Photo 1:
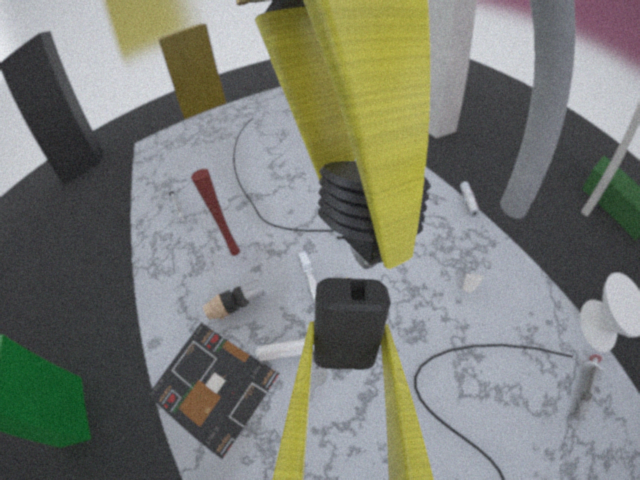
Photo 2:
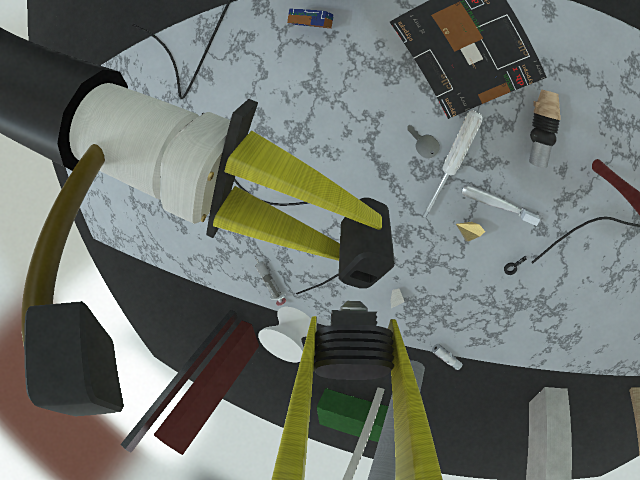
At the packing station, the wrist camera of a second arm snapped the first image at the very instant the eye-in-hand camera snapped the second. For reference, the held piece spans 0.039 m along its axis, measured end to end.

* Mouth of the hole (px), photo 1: [359, 290]
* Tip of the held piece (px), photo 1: [364, 263]
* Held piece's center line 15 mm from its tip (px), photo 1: [368, 230]
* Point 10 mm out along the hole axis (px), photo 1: [361, 272]
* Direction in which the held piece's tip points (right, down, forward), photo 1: [-0.04, 0.89, 0.45]
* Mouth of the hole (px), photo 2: [363, 276]
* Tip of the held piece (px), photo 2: [353, 302]
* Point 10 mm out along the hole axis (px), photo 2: [363, 291]
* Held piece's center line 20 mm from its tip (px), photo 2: [353, 337]
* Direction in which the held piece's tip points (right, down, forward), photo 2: [0.06, -0.77, 0.63]
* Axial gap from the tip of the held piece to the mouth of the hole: 19 mm
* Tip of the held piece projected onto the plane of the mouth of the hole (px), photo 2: [354, 273]
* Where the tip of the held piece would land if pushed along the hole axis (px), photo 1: [358, 299]
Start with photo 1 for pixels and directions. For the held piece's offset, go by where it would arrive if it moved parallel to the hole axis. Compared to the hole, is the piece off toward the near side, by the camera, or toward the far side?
Toward the near side, 7 mm.
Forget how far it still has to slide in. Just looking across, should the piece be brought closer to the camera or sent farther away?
farther away
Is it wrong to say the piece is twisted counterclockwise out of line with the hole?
No
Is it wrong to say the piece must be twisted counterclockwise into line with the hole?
Yes
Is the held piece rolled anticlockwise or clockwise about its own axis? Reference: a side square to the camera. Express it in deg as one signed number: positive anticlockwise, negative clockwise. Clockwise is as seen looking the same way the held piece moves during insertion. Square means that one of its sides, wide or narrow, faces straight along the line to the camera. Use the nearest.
33
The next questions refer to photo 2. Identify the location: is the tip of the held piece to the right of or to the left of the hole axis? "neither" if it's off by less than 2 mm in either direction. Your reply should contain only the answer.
Left
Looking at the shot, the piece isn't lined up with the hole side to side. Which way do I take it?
Right
